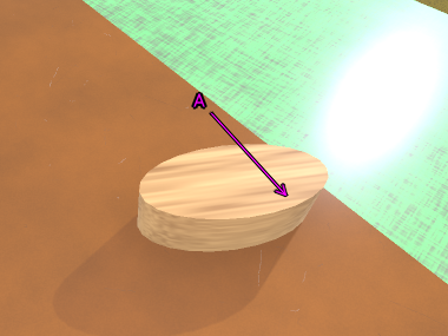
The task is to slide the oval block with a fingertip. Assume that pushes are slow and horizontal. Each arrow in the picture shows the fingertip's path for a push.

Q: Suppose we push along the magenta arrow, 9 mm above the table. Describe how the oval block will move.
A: It slides, and turns clockwise by about 25° (seen from above).
